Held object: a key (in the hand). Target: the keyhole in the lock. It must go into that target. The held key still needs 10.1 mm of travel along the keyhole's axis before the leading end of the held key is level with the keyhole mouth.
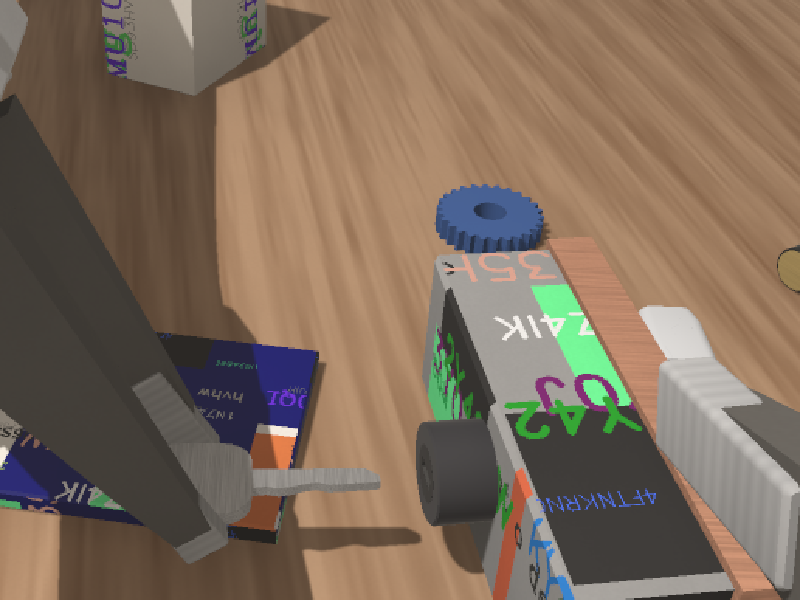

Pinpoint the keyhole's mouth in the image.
(426, 473)

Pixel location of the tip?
(379, 482)

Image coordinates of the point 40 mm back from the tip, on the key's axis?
(194, 483)

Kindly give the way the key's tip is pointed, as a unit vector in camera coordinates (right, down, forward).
[1.00, 0.00, 0.04]

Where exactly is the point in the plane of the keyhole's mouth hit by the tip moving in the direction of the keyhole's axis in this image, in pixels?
(425, 478)

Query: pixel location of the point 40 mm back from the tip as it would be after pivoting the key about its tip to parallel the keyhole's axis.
(193, 496)

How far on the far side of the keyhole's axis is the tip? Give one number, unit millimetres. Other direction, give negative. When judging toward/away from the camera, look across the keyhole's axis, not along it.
1

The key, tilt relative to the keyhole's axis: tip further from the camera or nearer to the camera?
Nearer
